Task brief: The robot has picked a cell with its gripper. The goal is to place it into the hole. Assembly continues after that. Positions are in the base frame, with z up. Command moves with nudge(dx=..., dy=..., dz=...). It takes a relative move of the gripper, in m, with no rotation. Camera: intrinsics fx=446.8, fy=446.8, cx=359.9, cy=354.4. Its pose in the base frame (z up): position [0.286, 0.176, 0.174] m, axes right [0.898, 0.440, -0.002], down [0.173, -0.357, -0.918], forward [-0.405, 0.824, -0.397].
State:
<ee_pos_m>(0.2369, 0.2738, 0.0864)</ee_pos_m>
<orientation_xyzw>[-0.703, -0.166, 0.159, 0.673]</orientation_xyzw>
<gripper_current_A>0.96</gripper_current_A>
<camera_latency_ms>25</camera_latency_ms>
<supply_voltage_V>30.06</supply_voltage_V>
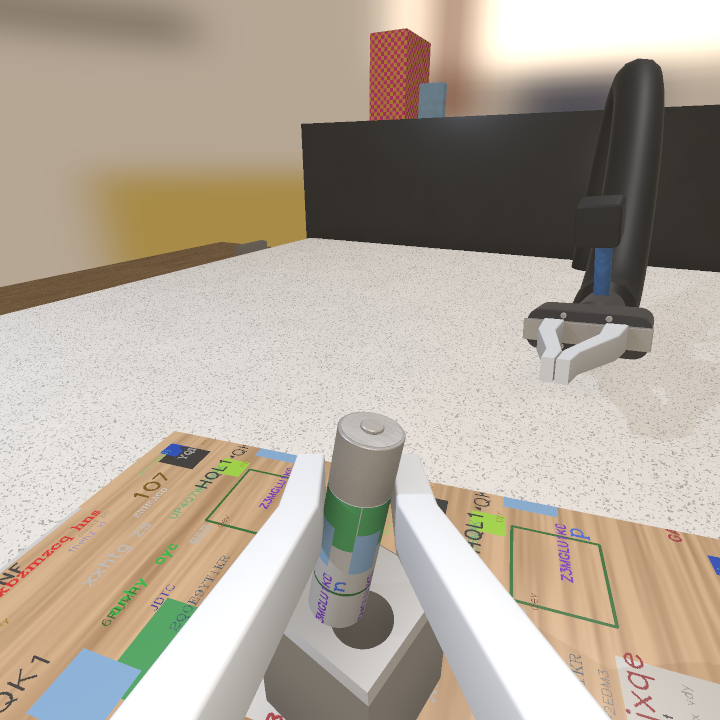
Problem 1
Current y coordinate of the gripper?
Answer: 0.2738 m
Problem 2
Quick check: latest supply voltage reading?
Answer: 30.06 V
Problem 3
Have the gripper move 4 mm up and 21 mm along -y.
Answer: nudge(dx=0.0000, dy=-0.0210, dz=0.0040)
